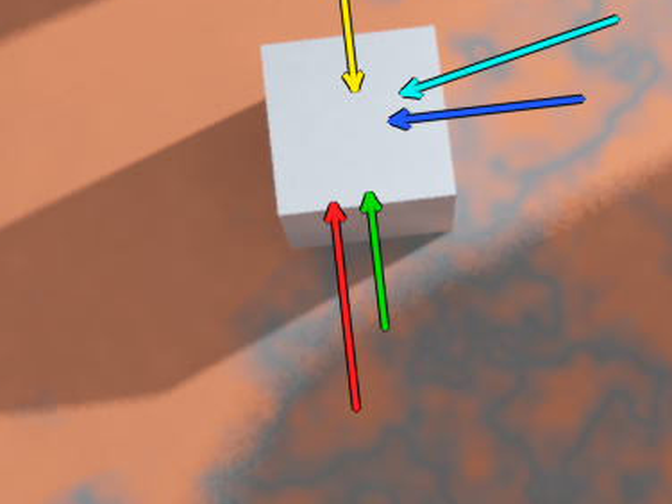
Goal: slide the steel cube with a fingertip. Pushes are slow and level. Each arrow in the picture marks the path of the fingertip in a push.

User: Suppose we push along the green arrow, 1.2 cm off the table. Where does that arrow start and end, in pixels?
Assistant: From [385, 327] to [369, 194]

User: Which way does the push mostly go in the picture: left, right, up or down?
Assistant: up

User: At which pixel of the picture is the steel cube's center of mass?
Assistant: [360, 141]

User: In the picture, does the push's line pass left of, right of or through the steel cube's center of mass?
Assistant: Through it

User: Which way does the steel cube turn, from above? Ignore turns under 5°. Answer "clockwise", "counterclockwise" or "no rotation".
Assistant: no rotation
